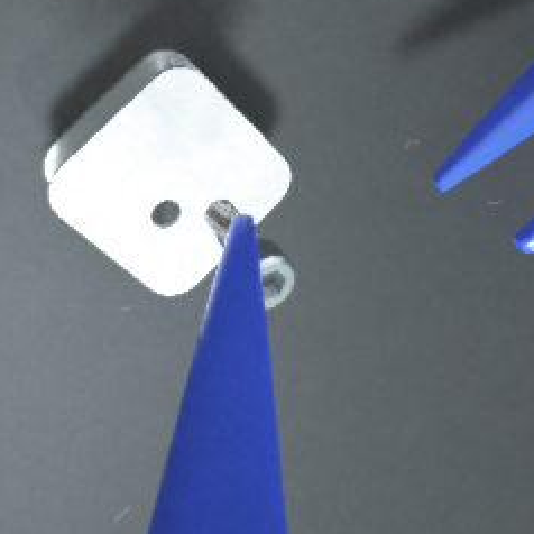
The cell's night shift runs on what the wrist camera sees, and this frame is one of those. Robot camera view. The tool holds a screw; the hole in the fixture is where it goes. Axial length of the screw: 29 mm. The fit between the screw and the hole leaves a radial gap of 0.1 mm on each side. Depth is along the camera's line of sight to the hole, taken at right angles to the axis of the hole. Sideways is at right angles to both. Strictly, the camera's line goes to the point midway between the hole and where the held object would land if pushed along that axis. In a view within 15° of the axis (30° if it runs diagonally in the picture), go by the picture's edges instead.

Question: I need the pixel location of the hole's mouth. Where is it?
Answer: [166, 214]
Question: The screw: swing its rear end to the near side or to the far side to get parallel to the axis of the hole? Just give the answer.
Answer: Near side
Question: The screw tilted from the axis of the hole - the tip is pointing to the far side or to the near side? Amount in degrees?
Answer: Near side, 4.3 degrees
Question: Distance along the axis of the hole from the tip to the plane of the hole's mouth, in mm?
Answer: 17.1 mm
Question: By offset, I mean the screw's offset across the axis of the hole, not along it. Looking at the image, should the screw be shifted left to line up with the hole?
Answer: Yes
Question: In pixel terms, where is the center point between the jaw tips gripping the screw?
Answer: [244, 244]
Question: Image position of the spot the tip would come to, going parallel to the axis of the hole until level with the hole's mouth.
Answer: [199, 181]
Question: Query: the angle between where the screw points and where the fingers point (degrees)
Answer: 27.3 degrees
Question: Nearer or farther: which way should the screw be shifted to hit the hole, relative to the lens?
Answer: Farther
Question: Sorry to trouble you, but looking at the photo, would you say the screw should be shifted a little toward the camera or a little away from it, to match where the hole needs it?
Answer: away
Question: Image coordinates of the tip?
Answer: [218, 212]
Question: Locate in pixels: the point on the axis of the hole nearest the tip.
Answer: [182, 248]
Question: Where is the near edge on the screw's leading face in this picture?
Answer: [212, 200]
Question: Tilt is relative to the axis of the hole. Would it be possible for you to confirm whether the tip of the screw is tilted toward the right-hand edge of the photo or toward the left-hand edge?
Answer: It is tilted toward the left-hand edge.
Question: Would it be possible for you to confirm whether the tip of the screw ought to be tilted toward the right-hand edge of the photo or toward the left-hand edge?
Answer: It ought to be tilted toward the right-hand edge.
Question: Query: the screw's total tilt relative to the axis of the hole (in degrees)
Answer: 5.0 degrees
